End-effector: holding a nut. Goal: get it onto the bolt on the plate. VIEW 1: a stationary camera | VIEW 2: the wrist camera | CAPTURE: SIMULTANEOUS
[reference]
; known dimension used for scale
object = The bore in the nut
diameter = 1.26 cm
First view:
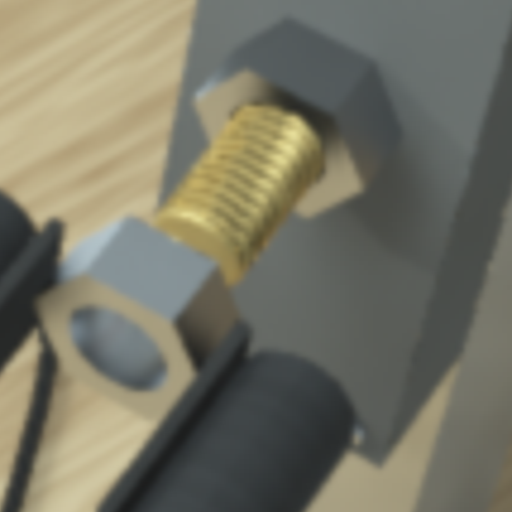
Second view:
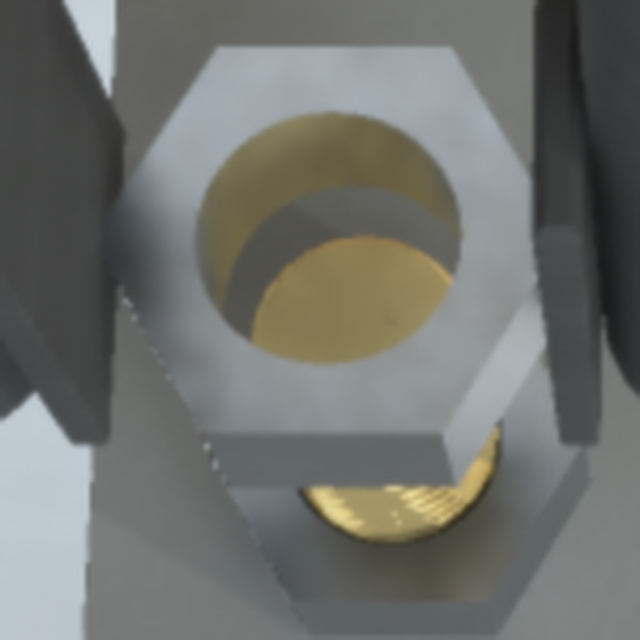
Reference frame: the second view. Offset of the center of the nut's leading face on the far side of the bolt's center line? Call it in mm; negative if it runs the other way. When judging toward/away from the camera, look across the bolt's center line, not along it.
0
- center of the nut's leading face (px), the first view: (164, 288)
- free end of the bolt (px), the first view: (194, 252)
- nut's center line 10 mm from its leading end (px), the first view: (118, 347)
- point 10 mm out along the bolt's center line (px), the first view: (149, 310)
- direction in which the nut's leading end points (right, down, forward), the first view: [0.62, -0.61, 0.50]
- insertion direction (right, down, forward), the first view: [0.62, -0.61, 0.50]
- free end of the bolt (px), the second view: (361, 339)
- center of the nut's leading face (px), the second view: (350, 304)
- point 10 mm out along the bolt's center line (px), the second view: (341, 278)
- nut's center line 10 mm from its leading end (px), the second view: (328, 238)
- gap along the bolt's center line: 7 mm
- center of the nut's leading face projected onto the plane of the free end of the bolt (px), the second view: (362, 343)
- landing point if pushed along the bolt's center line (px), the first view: (193, 250)
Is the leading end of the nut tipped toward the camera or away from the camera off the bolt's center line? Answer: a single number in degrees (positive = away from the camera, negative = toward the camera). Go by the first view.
0
